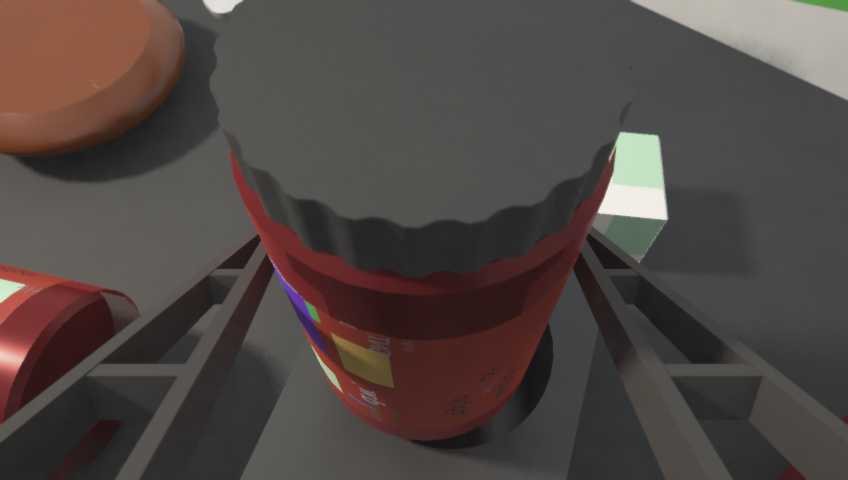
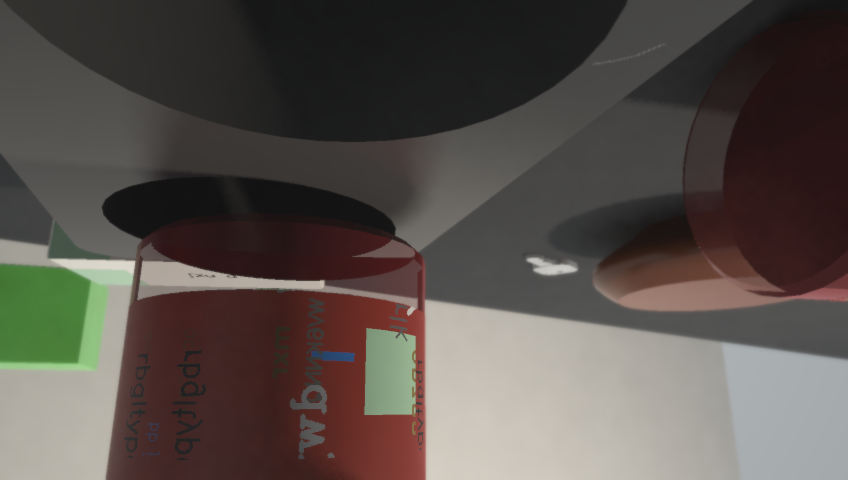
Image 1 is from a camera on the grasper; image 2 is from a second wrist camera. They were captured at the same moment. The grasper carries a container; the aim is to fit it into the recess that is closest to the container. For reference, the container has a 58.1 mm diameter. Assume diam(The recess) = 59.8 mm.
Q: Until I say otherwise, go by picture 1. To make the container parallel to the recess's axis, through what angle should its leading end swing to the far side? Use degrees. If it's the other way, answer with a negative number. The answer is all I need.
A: 0

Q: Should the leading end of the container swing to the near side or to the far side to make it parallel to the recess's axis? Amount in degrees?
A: 0°

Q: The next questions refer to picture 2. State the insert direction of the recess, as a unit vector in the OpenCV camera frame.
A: [0.00, -0.96, 0.28]

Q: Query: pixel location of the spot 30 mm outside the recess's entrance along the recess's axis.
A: [246, 370]

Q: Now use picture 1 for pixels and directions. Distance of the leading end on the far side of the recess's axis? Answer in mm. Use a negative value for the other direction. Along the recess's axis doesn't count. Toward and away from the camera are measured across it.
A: -0.7

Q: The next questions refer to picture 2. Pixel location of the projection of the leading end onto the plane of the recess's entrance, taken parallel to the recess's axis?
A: [290, 228]

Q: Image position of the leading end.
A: [288, 254]

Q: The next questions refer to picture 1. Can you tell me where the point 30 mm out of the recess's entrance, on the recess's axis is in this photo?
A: [453, 297]

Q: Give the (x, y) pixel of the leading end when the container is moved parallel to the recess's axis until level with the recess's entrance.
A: [424, 342]

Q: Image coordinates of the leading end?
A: [424, 335]

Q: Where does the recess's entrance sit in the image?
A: [449, 341]

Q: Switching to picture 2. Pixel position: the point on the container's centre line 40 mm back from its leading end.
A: [276, 453]

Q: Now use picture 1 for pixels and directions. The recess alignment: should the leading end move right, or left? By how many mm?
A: right, 7.0 mm

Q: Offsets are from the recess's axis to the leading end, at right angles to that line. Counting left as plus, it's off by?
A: 7.0 mm

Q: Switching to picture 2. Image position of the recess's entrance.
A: [257, 229]

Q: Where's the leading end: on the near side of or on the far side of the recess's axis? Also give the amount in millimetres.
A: near side, 2.1 mm

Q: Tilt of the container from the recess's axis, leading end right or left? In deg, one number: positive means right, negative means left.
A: 0
